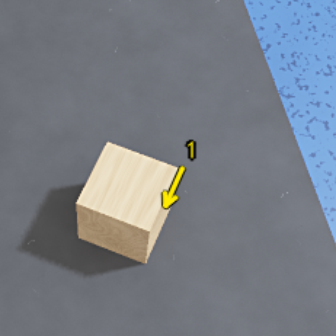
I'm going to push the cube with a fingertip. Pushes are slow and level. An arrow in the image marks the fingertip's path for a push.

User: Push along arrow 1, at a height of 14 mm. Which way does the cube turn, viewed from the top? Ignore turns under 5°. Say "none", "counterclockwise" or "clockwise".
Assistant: clockwise
